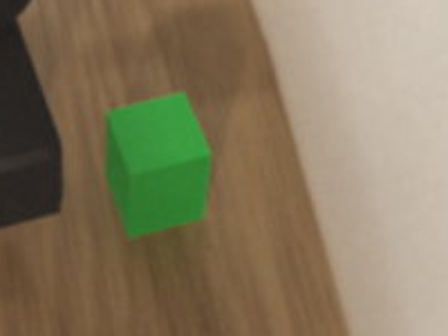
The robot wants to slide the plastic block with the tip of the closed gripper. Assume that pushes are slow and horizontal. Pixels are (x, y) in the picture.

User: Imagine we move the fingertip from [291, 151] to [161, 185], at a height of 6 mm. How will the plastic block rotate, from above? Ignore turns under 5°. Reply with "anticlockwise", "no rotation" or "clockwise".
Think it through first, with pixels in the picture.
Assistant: In the picture, it goes mostly left.
The center of mass is at [155, 166]. Projected to the push's height, it's at [153, 188].
The push's line passes through the center of mass.
Pushing left, through the center of mass, slides it with almost no turn.
Answer: no rotation
